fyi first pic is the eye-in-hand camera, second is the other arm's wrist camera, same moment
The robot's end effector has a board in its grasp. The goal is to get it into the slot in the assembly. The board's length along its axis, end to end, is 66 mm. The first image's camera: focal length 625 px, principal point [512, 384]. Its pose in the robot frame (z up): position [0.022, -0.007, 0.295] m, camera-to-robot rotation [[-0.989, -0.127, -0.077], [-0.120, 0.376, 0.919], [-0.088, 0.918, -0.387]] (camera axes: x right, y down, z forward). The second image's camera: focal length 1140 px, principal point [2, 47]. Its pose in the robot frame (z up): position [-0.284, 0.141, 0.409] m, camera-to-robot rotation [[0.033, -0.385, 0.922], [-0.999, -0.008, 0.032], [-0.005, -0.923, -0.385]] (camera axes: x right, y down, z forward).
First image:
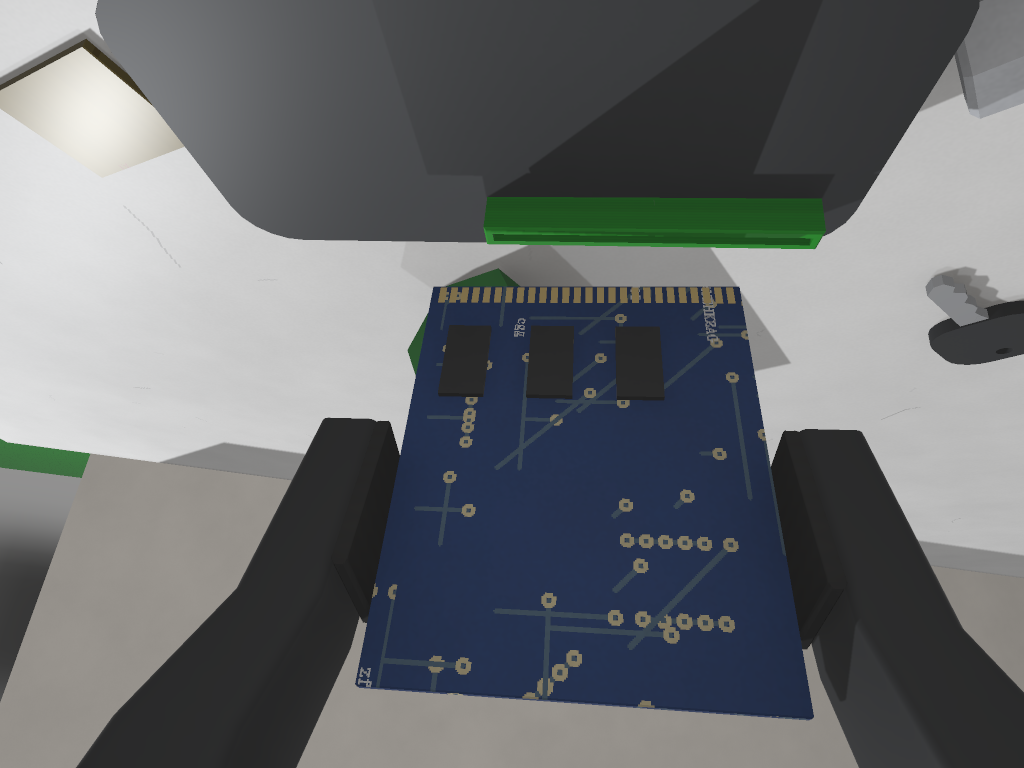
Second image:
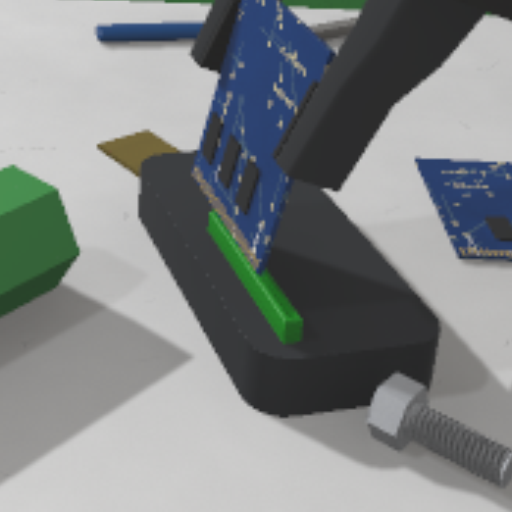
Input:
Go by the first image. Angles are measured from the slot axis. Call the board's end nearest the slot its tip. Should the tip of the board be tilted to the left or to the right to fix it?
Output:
The tip should be tilted to the right.
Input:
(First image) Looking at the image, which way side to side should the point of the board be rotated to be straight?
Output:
Right
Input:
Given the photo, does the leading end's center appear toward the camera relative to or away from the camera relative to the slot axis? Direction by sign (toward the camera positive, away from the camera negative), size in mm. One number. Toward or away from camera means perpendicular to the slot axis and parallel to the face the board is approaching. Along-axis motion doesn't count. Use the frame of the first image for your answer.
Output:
-4.5
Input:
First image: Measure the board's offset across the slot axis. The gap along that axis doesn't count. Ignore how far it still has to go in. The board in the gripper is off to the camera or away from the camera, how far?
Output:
Away from the camera, 4.5 mm.
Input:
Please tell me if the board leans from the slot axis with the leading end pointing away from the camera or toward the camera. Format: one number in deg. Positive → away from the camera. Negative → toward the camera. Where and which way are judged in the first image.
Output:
11
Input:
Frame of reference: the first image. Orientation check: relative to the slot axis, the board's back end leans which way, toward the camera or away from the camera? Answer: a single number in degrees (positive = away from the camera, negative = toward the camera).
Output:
-11
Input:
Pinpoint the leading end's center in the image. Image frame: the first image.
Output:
[582, 288]
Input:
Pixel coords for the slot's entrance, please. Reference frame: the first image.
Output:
[647, 239]
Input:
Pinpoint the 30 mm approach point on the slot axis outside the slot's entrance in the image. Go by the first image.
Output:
[646, 400]
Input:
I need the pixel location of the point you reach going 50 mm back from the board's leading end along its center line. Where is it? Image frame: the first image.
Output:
[577, 567]
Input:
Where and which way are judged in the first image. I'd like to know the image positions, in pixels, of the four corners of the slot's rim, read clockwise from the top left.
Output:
[494, 234], [811, 238], [807, 245], [495, 240]
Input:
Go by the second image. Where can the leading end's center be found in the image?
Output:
[224, 220]
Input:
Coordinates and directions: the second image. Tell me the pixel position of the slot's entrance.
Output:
[252, 260]
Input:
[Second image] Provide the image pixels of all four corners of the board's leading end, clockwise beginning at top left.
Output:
[191, 175], [196, 175], [261, 273], [255, 273]
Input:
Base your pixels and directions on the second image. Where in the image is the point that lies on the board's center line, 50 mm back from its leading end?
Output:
[272, 65]
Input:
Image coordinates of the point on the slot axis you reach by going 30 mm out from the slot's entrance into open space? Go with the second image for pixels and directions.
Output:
[261, 167]
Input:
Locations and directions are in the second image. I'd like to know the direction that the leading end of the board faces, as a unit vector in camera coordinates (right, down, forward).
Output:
[-0.19, 0.91, 0.37]
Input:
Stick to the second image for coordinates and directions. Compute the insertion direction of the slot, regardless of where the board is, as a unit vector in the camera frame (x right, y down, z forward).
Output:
[0.00, 0.92, 0.39]
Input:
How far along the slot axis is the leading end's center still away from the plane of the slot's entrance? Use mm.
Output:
7.2 mm
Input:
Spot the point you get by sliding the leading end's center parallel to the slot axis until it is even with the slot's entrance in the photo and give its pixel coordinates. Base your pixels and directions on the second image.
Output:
[222, 242]
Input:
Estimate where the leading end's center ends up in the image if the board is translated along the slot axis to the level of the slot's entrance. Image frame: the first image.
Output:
[584, 255]
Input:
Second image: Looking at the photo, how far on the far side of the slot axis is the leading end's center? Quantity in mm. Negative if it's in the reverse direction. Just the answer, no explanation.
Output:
7.9
